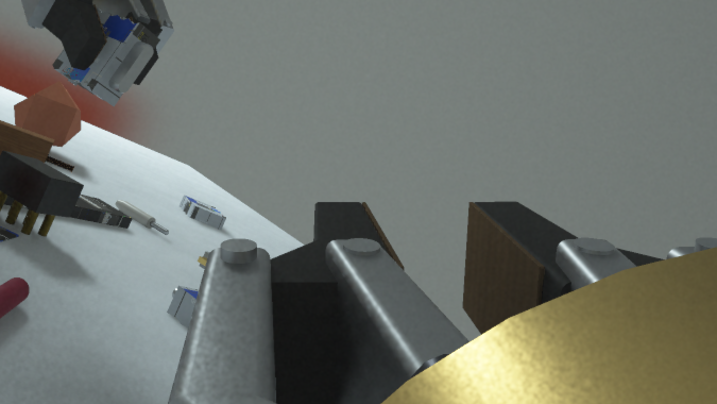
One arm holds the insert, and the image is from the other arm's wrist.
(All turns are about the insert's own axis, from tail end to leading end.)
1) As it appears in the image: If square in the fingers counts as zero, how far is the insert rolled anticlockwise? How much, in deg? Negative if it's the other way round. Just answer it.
-19
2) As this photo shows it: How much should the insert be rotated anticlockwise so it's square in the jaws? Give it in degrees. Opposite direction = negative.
+19
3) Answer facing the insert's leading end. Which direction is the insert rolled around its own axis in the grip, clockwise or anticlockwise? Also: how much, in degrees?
19 degrees clockwise
